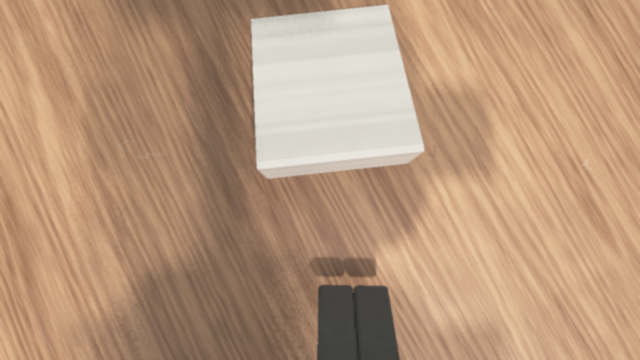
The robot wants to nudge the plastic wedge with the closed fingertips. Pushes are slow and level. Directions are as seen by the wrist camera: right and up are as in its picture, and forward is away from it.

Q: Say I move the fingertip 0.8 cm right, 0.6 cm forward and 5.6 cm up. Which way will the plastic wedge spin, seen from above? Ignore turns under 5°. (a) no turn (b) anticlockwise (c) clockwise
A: b
